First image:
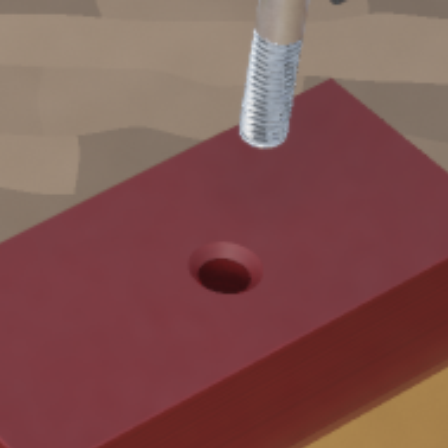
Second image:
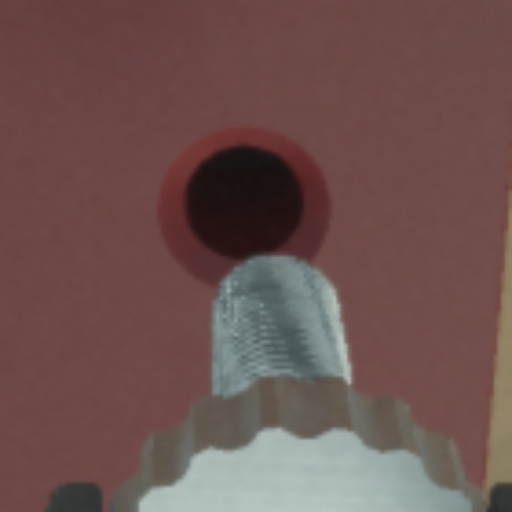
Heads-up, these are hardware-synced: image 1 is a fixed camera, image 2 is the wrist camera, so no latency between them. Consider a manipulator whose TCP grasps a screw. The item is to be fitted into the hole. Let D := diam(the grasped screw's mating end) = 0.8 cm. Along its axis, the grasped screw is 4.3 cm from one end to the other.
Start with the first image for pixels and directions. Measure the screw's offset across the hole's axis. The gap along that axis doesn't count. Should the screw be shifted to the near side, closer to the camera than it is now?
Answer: Yes
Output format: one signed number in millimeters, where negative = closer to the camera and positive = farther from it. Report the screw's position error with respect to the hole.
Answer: 1.0
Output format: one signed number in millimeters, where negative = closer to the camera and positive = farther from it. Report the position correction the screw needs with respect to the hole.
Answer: -1.0
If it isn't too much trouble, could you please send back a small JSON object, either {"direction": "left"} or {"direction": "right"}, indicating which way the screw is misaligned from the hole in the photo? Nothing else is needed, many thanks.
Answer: {"direction": "right"}
